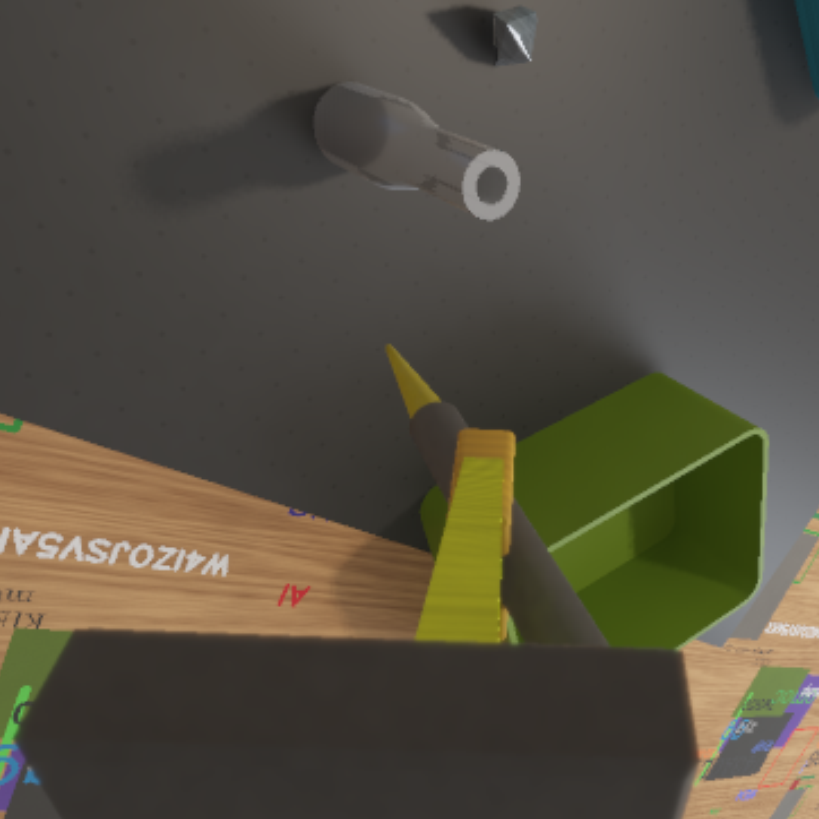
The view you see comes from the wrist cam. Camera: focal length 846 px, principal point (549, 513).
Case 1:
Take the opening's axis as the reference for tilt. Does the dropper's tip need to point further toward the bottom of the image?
Yes

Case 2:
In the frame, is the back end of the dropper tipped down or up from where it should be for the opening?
down

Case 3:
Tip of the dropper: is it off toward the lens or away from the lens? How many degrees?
Away from the lens, 5°

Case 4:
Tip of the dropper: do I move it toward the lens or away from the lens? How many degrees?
Toward the lens, 5°

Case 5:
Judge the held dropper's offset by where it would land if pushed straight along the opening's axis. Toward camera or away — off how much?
19 mm toward the camera.

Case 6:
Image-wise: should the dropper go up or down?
Up

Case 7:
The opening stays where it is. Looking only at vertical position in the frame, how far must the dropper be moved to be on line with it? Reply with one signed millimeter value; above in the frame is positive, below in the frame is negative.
+38 mm
